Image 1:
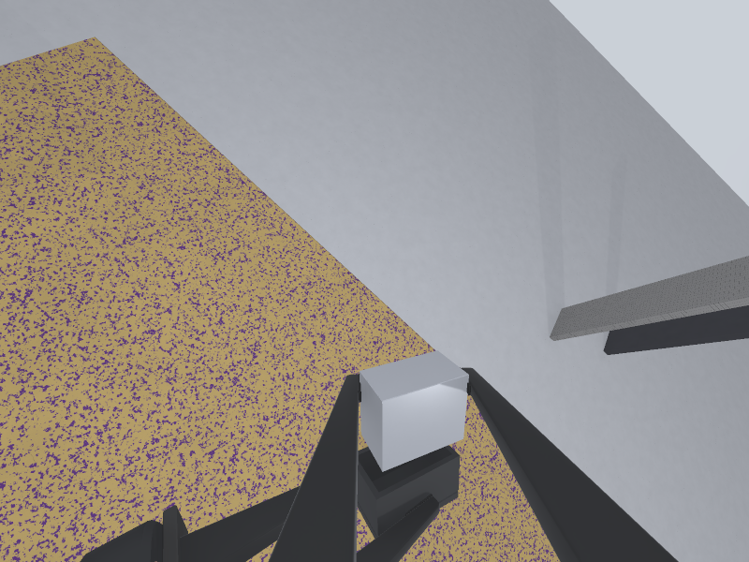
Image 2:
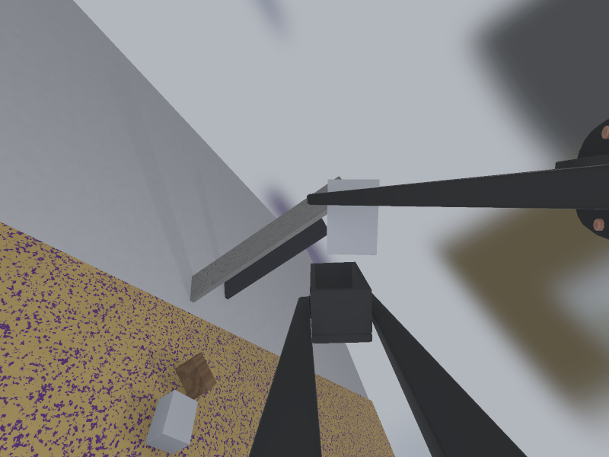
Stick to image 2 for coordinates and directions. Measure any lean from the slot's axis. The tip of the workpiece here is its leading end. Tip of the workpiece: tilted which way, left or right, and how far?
3° to the left
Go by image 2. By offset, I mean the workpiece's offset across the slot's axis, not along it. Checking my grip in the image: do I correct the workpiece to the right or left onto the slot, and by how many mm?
Left, 7.3 mm
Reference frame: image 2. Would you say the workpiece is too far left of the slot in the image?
No
